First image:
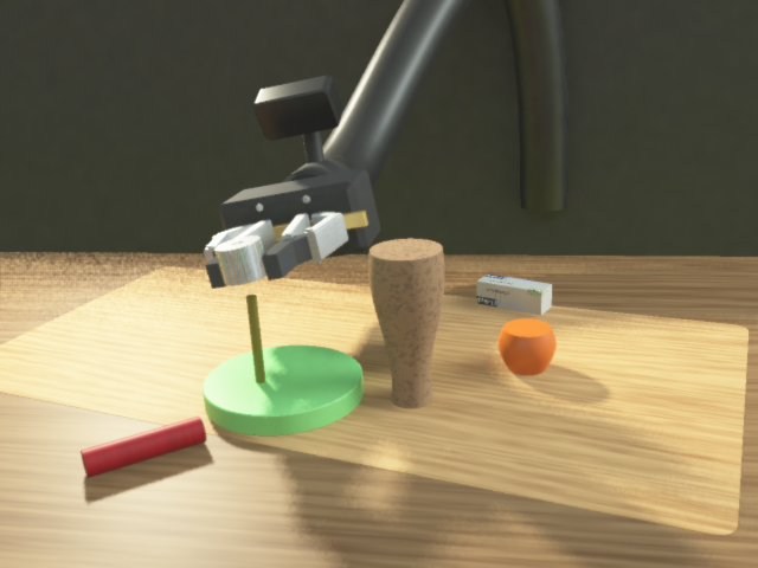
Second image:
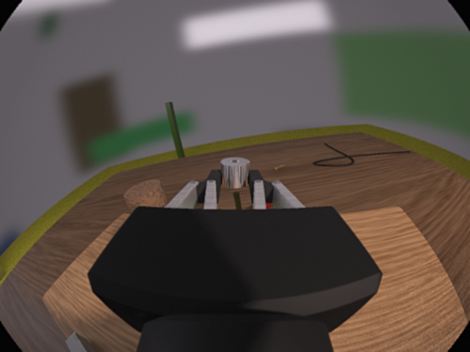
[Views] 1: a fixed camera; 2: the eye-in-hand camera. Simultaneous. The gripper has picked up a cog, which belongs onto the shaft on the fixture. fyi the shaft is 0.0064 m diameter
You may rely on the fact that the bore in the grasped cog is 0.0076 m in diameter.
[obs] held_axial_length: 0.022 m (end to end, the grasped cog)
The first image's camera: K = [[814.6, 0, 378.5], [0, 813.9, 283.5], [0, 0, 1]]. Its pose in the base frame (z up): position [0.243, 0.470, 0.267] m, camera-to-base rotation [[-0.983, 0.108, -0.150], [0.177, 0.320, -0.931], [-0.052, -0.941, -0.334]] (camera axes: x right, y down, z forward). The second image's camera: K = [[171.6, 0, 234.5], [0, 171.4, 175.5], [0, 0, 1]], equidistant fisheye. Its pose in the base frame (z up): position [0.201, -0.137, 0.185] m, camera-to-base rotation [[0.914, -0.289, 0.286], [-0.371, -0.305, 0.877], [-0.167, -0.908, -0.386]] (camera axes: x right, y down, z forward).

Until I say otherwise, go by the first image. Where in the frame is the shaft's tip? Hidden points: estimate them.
(251, 296)
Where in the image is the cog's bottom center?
(247, 277)
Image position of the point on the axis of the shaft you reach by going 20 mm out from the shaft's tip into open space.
(247, 264)
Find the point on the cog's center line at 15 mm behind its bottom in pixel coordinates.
(240, 253)
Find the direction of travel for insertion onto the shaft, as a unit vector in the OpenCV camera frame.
[0.05, 0.94, 0.33]
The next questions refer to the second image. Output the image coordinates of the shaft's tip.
(235, 193)
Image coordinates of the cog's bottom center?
(235, 182)
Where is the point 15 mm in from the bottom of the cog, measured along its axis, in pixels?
(235, 167)
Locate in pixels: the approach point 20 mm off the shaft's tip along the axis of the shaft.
(232, 175)
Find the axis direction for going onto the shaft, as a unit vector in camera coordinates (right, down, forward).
[0.17, 0.91, 0.39]
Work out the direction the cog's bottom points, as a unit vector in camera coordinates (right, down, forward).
[0.00, 0.92, 0.39]
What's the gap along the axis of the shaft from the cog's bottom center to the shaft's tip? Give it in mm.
11.7 mm
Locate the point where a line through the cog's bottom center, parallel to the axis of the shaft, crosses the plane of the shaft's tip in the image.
(236, 192)
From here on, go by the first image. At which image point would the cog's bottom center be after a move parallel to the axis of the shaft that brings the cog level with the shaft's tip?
(249, 296)
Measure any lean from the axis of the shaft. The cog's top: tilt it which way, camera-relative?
Toward the camera.
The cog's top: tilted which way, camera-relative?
Away from the camera.
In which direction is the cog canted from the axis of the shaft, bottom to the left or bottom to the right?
Right
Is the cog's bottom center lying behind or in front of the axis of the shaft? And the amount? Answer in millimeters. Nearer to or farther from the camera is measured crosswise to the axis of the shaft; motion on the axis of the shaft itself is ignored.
0.3 mm in front
